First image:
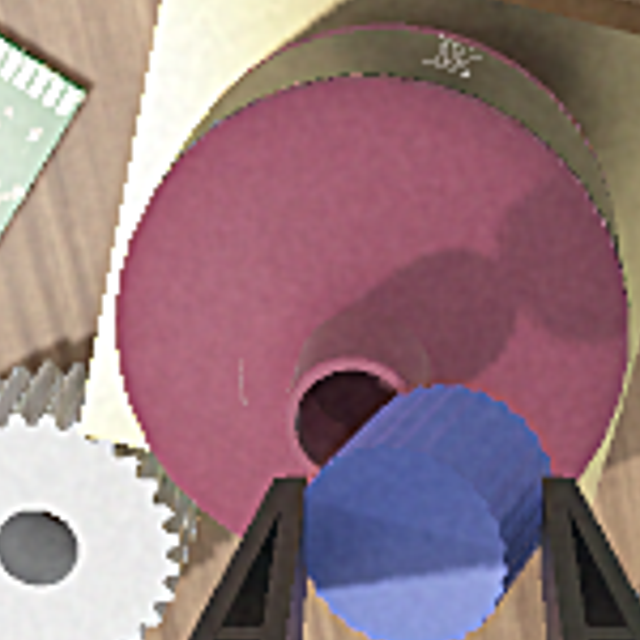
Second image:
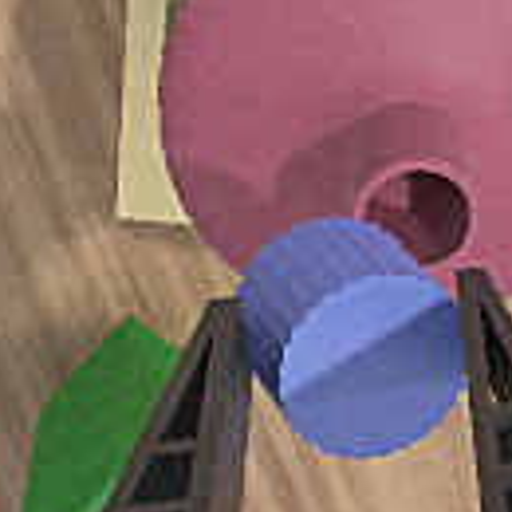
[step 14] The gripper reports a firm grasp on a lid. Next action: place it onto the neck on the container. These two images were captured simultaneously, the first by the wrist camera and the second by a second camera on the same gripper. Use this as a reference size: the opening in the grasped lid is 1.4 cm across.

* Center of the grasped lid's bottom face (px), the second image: (324, 305)
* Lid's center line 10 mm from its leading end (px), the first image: (415, 530)
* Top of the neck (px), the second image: (417, 219)
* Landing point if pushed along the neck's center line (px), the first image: (460, 423)
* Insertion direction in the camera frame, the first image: [0.04, -0.39, 0.92]

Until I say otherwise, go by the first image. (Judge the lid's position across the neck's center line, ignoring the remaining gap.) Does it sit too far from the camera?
No.
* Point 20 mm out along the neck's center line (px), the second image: (434, 320)
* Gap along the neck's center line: 14.2 mm
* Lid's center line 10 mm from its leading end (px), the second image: (362, 351)

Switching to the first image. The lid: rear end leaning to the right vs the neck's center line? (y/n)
No

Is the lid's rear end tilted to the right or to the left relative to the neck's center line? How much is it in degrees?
17° left

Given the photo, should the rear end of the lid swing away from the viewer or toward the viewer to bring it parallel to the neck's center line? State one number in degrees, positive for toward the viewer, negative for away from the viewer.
+4
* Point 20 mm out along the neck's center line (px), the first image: (335, 510)
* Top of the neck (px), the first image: (353, 425)
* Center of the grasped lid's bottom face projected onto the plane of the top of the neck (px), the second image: (319, 235)
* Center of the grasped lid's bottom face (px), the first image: (455, 482)
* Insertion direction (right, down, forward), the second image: [-0.05, -0.49, 0.87]

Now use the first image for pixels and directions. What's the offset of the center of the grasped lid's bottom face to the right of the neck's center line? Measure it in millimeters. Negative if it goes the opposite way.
+9.5

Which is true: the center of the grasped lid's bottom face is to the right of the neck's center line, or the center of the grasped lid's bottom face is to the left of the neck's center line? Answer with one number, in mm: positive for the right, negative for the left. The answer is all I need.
+9.5

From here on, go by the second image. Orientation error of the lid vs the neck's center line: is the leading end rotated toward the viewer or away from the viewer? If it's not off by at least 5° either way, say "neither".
neither
